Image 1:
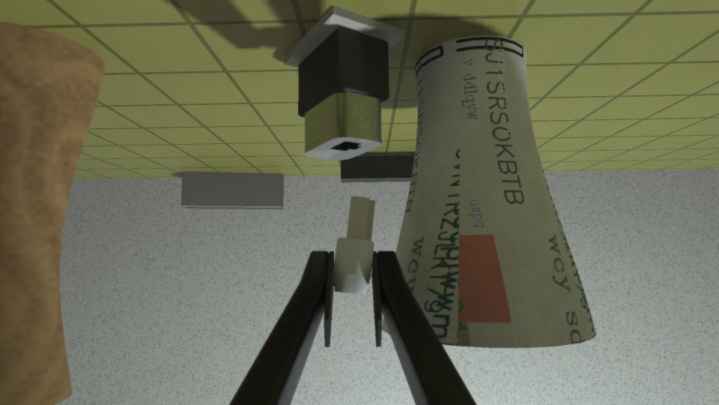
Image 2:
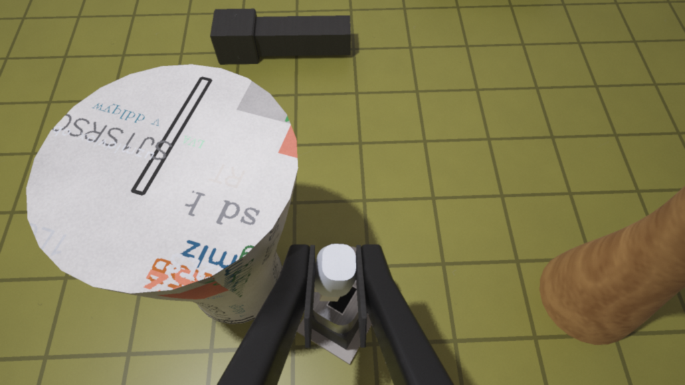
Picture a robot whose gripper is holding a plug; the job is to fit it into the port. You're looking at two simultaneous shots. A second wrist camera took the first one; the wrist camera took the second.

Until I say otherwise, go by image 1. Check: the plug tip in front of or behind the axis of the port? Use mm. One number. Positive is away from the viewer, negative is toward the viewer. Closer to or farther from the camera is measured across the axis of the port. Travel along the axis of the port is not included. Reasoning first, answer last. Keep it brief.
Image 1: leading end at (360, 200), port at (345, 146)
Image 2: leading end at (328, 285), port at (342, 296)
Let g be the gap along the axis, d the offset away from image 1's camera, and s the offset to the right in image 1
s ≈ 5.3 mm
In image 1 it looks 19.6 mm out along the axis: 0.97 g + 0.26 d = 19.6
In image 2 it looks 4.1 mm out along the axis: 0.27 g + 0.96 d - 0.01 s = 4.1
Solving: g = 20.6 mm, d = -1.5 mm
Final answer: -1.5

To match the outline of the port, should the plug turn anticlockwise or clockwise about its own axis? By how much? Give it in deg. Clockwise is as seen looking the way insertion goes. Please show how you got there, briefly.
Across its leading end, its midline runs from (348, 198) to (372, 201)
Matched to the port, that would run from (349, 197) to (370, 202)
So it's rolled about 31° anticlockwise
Final answer: Clockwise, 31°

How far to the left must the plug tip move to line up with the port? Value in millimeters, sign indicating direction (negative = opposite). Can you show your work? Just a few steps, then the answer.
Leading end at (360, 200), port at (345, 146)
Gap along the axis ≈ 20.7 mm
Pushed straight in, it lands at (359, 144)
Its miss has a component of 14.1 px to the right
Scale that way ≈ 2.67 px/mm
Offset = 14.1 / 2.67 = 5.3 mm
Final answer: +5.3

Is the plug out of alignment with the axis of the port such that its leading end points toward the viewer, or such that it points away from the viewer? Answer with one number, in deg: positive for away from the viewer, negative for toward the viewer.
+4

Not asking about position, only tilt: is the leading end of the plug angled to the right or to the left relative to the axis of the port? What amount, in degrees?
Right, 7°

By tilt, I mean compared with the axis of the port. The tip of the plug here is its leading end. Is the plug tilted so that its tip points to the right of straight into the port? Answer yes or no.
yes

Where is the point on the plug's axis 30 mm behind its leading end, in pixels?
(351, 282)

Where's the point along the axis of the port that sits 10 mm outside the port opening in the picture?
(345, 172)

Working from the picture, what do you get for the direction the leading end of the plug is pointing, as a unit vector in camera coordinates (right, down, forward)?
[0.11, -0.97, 0.20]

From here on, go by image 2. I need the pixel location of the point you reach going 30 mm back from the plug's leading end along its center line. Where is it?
(337, 264)

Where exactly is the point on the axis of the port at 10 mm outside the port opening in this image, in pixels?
(342, 290)

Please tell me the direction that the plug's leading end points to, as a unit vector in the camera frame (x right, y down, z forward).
[-0.12, 0.41, 0.90]

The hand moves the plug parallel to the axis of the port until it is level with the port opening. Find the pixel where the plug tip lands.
(329, 300)

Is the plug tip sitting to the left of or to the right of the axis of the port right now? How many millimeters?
Left, 5.3 mm
